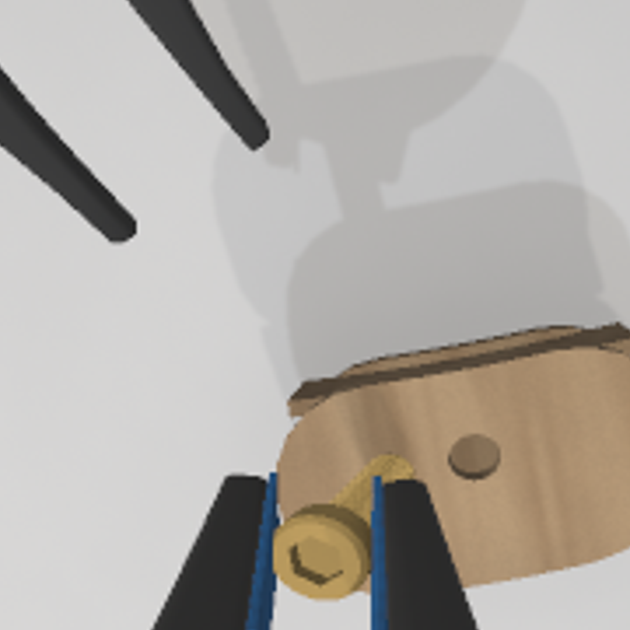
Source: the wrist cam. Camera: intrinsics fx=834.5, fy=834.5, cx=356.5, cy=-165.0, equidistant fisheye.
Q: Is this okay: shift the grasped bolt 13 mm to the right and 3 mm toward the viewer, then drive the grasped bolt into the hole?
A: No. Swing the grasped bolt's rear end 10° to the right, pivoting on its tip. Then make that move, and guide it straight in.

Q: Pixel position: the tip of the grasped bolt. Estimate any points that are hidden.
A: [391, 475]

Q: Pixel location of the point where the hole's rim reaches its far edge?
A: [472, 480]

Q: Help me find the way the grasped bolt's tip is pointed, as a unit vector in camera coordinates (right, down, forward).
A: [0.28, 0.40, 0.87]

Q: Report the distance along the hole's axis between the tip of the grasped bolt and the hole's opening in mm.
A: 1 mm

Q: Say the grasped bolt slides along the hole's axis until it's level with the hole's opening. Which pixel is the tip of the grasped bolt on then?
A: [392, 472]

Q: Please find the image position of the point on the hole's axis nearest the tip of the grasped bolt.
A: [475, 460]
